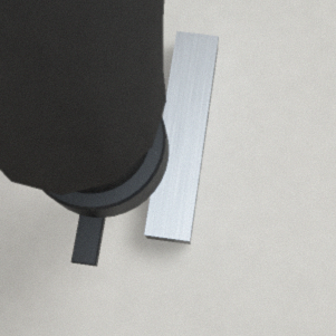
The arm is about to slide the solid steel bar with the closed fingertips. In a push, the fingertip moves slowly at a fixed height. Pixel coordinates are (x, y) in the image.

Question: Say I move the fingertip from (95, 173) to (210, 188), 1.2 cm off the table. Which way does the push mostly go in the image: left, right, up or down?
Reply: right

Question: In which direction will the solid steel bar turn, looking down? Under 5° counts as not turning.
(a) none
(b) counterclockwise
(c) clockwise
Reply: b
